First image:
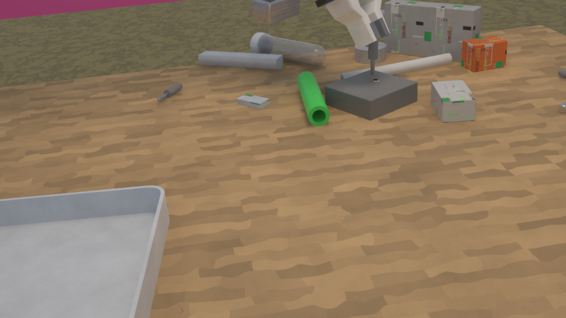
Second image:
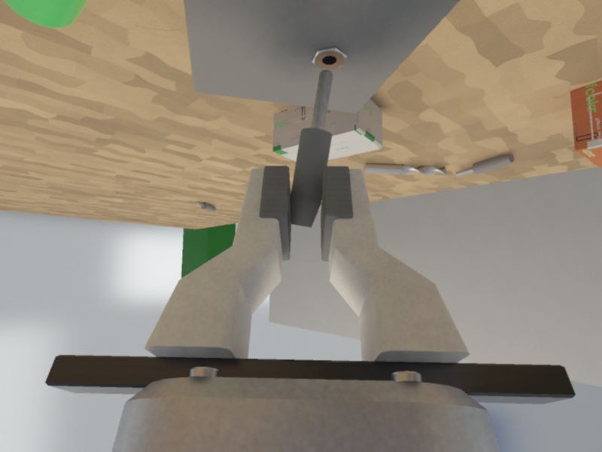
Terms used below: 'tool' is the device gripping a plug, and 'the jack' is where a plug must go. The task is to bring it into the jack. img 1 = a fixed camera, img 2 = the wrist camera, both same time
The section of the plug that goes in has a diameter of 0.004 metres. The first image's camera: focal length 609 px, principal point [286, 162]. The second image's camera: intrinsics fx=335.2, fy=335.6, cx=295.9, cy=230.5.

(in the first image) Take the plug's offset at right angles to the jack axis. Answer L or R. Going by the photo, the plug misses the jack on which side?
L

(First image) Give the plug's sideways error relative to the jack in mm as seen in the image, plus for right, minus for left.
-2.9 mm

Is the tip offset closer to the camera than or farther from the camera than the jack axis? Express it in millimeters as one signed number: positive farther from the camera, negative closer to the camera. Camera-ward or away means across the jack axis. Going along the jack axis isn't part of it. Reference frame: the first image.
0.5

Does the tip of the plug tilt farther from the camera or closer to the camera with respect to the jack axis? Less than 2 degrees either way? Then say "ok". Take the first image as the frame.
Farther

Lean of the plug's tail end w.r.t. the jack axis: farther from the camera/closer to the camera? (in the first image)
Closer

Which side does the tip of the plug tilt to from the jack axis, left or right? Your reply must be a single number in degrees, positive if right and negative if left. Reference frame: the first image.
-2

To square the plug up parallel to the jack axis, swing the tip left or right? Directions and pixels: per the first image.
Right
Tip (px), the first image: [372, 74]
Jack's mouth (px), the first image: [375, 79]
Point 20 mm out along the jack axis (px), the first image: [375, 59]
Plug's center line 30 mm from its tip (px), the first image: [373, 46]
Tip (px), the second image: [326, 72]
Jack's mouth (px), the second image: [329, 60]
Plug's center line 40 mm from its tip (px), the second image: [304, 207]
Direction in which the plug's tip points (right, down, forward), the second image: [0.16, -0.99, -0.02]
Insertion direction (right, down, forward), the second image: [0.01, -0.99, 0.11]
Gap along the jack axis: 5.5 mm
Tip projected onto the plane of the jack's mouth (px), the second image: [326, 54]
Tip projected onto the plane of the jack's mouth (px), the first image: [372, 79]
